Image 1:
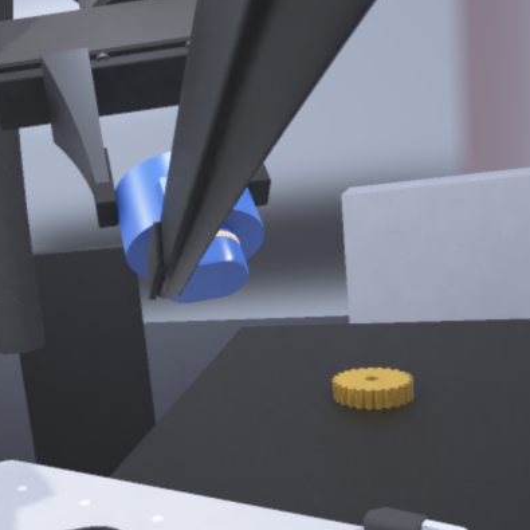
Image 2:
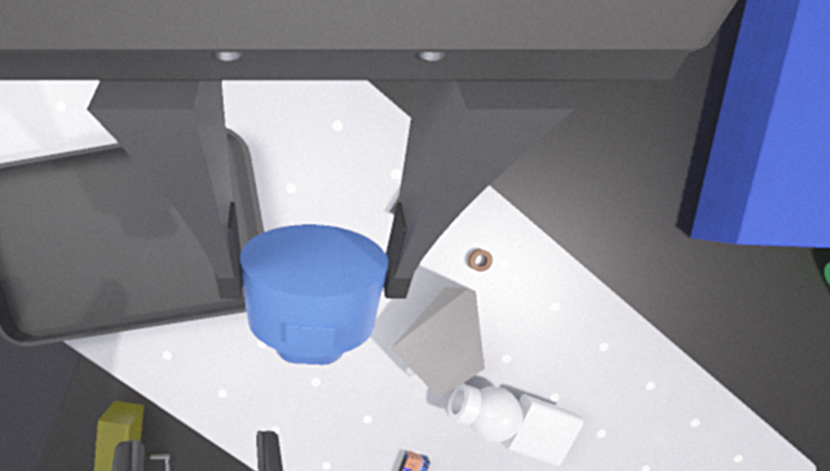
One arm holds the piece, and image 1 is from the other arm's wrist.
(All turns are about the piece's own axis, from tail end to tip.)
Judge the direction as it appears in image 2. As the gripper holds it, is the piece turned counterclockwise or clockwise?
clockwise
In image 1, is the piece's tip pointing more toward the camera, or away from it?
toward
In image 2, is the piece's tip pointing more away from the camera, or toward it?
away
